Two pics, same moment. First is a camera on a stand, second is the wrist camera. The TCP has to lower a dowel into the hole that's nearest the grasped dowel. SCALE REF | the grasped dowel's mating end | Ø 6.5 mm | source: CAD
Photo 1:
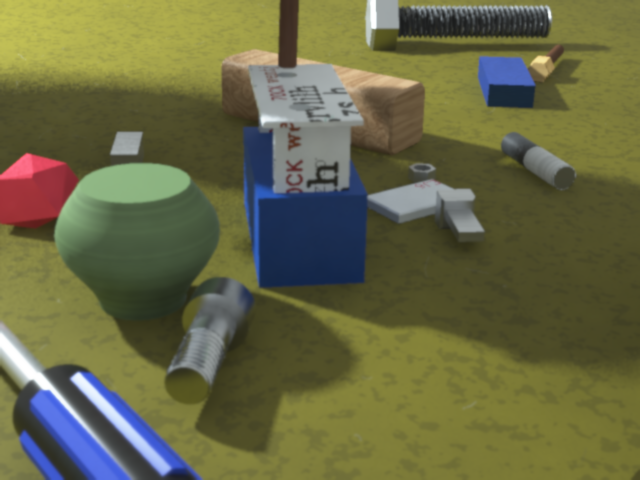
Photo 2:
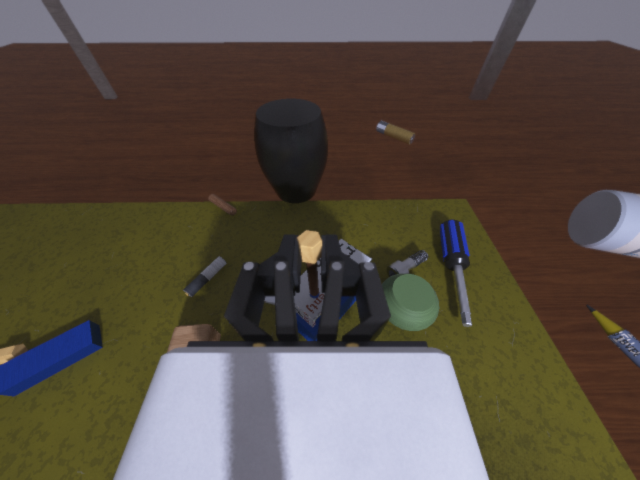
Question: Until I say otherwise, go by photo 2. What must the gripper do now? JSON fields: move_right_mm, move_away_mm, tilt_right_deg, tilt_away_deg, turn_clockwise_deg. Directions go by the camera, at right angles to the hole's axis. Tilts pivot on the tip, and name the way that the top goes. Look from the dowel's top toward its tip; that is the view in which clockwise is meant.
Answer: {"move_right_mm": 0.2, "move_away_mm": 0.1, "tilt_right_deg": 1, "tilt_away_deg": -1, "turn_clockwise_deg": 0}
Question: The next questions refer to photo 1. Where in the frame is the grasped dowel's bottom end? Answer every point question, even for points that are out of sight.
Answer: [287, 66]
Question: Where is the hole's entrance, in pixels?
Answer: [287, 74]
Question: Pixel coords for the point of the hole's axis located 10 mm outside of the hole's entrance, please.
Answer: [287, 46]
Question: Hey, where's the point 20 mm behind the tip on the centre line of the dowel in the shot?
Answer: [289, 7]
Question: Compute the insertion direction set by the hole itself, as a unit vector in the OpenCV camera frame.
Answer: [-0.02, 0.91, 0.42]
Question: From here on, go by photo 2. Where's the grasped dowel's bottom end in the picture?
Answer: [314, 291]
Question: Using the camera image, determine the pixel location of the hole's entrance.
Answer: [314, 293]
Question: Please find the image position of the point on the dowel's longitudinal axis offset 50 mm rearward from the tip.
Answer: [310, 246]
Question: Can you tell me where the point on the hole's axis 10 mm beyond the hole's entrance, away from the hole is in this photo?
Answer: [314, 286]
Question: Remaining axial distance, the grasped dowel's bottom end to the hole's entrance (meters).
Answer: 0.003 m
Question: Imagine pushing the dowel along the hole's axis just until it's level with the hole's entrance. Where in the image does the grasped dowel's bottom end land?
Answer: [314, 293]
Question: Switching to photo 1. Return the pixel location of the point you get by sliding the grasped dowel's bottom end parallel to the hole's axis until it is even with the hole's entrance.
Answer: [287, 74]
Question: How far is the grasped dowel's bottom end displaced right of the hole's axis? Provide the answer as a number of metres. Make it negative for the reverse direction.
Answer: 0.000
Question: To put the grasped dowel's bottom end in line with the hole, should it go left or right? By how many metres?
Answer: 0.000 m
